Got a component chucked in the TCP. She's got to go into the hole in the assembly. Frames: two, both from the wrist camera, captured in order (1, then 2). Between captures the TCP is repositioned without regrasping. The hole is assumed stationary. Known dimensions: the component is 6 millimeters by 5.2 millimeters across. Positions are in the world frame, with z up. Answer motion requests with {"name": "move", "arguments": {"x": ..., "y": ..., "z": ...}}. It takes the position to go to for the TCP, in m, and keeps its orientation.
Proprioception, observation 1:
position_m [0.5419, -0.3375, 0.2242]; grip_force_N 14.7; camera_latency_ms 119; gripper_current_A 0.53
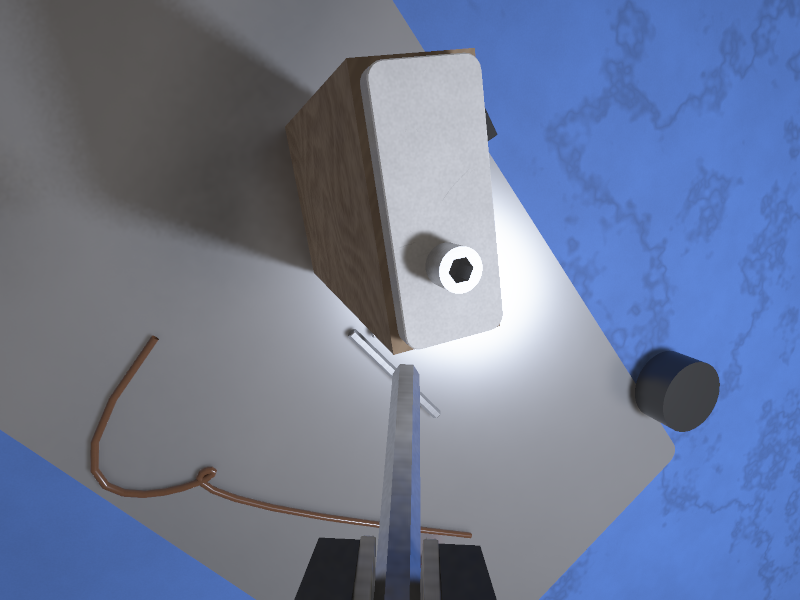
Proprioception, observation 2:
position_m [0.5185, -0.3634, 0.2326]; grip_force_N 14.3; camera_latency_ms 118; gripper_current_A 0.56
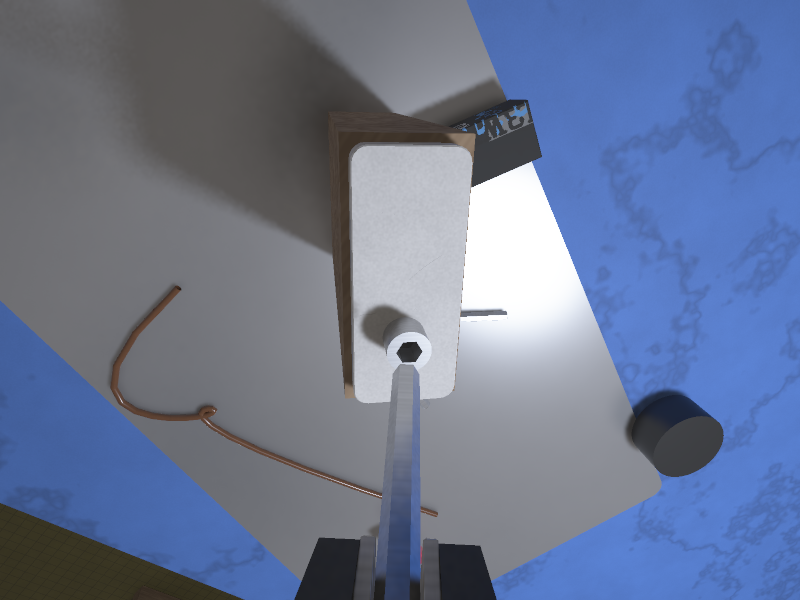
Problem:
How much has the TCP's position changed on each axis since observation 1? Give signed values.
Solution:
[-0.0234, -0.0259, 0.0084]

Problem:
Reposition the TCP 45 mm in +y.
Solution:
{"name": "move", "arguments": {"x": 0.5185, "y": -0.3184, "z": 0.2326}}
